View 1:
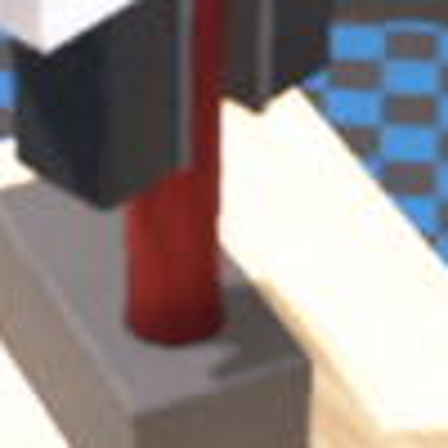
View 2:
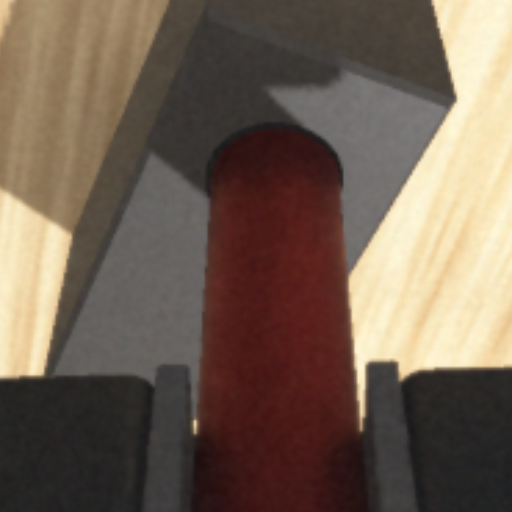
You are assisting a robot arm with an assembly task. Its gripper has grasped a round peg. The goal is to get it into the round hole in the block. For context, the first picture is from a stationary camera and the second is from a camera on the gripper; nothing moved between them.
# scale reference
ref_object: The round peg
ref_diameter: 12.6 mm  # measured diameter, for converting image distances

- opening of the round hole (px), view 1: [174, 315]
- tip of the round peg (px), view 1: [173, 314]
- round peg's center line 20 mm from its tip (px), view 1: [173, 193]
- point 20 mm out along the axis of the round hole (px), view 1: [174, 194]
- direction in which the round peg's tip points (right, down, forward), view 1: [-0.07, 0.76, 0.64]
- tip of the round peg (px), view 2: [275, 182]
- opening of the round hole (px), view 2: [274, 180]
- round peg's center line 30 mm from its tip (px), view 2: [278, 418]
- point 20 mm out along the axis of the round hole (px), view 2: [276, 323]
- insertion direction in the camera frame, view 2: [-0.03, -0.59, 0.80]
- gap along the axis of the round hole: 0.2 mm
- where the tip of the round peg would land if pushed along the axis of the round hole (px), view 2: [275, 181]
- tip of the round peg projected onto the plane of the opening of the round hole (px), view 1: [173, 315]
